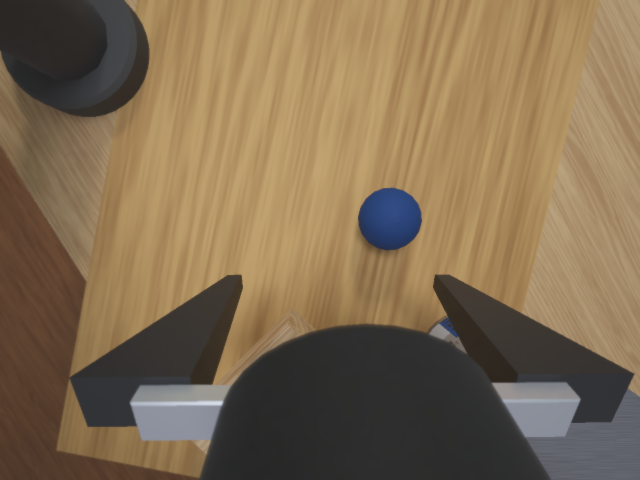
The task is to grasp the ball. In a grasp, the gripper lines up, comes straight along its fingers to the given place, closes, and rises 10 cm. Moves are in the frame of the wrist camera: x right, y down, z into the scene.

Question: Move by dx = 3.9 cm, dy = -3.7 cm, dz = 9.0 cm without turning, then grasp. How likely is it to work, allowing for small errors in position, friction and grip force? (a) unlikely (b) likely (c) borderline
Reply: b

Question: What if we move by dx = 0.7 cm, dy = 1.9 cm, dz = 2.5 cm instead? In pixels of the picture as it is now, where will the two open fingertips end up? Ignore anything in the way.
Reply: (268, 313) and (431, 312)

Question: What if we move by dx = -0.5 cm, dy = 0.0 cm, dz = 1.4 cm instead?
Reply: (237, 277) and (412, 277)
